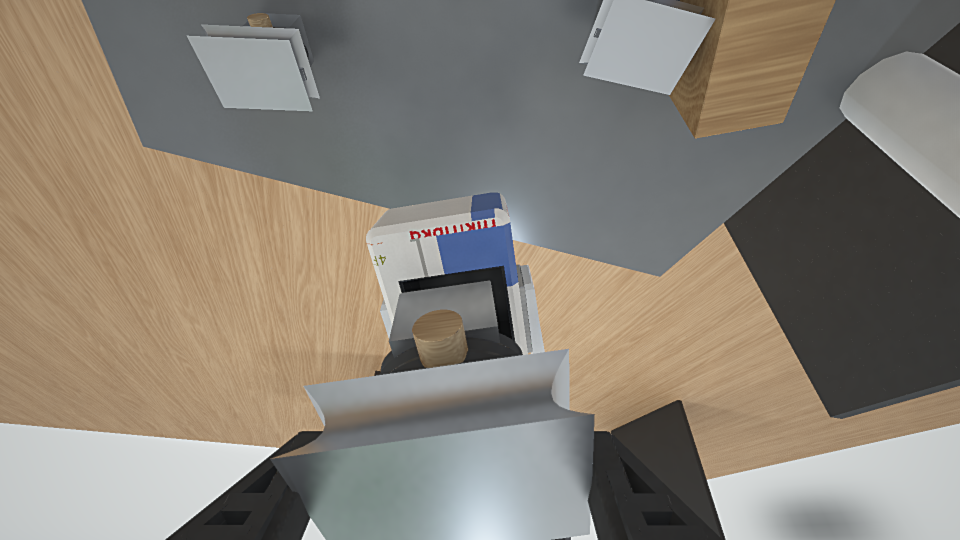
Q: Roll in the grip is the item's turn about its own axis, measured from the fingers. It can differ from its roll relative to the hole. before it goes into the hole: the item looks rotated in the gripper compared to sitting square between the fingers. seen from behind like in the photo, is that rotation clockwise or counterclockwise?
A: counterclockwise

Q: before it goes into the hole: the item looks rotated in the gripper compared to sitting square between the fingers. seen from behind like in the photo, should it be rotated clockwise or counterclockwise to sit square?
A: clockwise

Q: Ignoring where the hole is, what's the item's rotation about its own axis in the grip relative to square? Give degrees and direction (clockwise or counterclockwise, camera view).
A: 7.1° counterclockwise

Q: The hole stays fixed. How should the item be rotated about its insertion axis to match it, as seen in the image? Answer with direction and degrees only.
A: counterclockwise 1.7 degrees

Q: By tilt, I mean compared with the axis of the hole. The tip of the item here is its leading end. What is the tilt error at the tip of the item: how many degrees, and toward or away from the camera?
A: 4.8° toward the camera

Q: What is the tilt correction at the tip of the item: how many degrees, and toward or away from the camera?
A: 4.8° away from the camera

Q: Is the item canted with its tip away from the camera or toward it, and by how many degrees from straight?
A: Tip toward the camera, 4.8°

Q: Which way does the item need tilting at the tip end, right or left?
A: Right

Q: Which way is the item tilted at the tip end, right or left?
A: Left

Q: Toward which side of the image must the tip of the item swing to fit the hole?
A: Right

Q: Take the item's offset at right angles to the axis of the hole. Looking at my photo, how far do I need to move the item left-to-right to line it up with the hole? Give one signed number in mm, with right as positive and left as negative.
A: +2.6 mm

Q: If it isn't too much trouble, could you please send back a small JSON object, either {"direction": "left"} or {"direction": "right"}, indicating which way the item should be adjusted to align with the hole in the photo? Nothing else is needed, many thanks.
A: {"direction": "right"}

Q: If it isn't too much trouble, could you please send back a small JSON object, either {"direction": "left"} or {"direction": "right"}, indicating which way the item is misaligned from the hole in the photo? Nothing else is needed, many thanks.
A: {"direction": "left"}
